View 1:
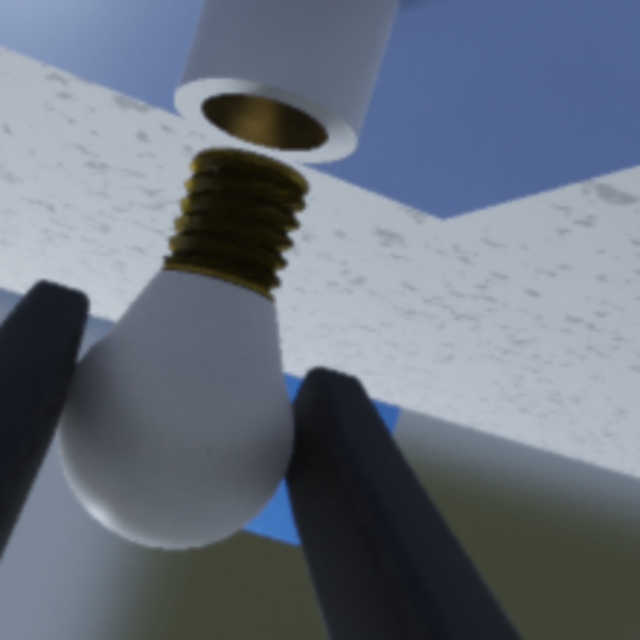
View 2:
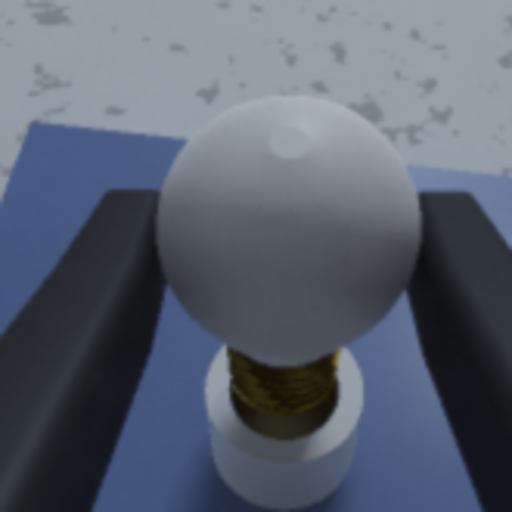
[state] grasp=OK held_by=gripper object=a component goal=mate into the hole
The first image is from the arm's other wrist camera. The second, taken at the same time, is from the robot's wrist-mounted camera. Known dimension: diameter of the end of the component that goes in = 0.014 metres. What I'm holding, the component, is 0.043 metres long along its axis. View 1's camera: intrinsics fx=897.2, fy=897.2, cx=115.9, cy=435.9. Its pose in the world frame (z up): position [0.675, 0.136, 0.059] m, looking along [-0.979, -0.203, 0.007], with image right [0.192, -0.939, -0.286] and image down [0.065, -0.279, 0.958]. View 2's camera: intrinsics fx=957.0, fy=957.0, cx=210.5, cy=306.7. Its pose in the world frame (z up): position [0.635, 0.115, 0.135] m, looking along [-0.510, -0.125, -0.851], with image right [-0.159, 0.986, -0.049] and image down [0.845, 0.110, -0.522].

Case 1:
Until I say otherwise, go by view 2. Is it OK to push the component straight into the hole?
Yes. It's lined up and straight, so slide it straight in.
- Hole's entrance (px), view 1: (263, 124)
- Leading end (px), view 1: (252, 171)
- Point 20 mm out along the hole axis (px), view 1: (211, 296)
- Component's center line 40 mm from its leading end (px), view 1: (149, 514)
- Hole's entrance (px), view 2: (284, 389)
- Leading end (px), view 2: (282, 369)
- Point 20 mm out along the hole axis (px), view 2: (287, 310)
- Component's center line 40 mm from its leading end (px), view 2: (289, 165)
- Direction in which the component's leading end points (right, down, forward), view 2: [0.05, 0.52, 0.85]
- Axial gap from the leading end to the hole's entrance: 5.3 mm
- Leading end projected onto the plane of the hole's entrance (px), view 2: (282, 388)
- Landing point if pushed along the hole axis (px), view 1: (265, 125)
